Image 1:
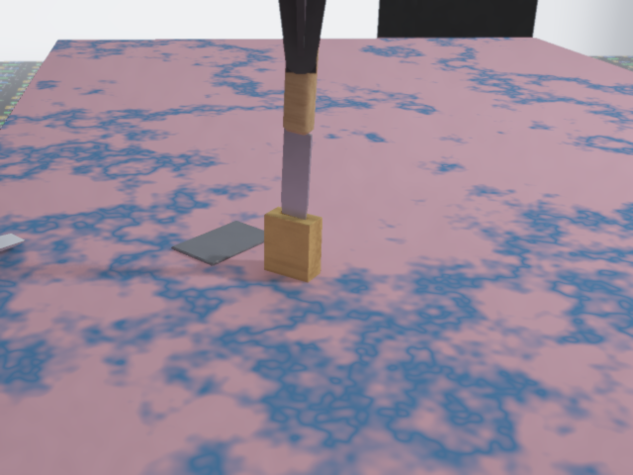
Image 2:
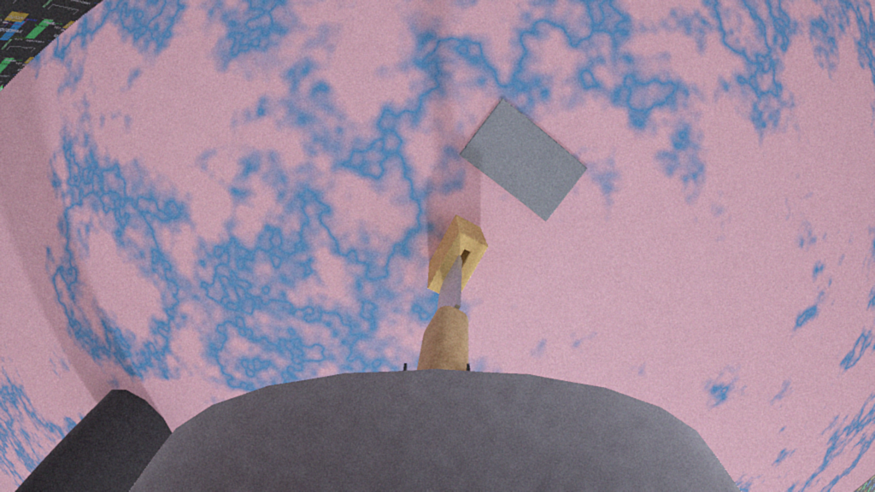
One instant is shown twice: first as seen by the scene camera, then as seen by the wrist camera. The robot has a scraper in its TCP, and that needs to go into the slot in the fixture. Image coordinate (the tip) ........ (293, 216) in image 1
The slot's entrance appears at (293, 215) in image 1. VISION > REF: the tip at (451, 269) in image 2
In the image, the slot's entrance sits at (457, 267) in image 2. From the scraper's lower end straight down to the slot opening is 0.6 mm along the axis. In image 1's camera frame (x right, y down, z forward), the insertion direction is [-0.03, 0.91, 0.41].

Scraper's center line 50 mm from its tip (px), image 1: (298, 123)
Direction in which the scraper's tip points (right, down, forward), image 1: [-0.06, 0.88, 0.46]
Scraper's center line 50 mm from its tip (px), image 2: (445, 331)
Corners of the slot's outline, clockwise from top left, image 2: (464, 249), (470, 252), (450, 286), (444, 283)
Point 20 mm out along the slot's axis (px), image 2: (460, 286)
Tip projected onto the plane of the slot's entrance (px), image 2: (451, 268)
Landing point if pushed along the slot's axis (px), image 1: (293, 217)

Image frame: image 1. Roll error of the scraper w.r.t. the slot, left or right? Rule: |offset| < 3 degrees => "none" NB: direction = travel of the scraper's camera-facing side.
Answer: none

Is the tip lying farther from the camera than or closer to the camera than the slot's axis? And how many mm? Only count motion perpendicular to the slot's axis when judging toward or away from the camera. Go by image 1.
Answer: Closer, 2.5 mm

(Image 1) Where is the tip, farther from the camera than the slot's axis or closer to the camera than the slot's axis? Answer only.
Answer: Closer

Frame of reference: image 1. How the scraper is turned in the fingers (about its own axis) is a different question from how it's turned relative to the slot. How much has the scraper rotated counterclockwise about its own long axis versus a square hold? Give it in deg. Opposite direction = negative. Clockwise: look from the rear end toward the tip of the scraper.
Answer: -27

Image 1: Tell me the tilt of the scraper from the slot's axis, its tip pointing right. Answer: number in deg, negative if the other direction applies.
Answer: -2

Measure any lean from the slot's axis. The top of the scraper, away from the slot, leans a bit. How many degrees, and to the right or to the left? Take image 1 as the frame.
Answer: 2° to the right

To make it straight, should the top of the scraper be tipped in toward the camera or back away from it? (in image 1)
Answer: It should be tipped 4 degrees back away from the camera.

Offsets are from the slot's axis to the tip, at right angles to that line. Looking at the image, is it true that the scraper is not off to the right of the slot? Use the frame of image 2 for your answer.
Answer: Yes

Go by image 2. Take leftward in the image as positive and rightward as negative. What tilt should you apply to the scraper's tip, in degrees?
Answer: 4°

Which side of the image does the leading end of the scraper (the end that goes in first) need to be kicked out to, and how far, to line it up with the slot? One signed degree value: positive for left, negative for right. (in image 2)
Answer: 4°
